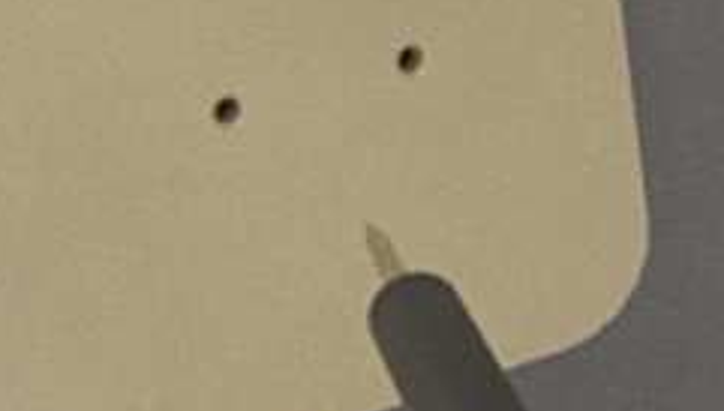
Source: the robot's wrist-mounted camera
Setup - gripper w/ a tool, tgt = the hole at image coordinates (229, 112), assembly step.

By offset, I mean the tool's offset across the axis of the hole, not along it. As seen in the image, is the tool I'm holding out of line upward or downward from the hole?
downward
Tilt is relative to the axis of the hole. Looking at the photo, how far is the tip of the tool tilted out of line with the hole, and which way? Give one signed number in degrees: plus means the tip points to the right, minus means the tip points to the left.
9°
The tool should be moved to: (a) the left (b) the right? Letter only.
a
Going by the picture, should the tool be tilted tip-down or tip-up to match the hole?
tip-down
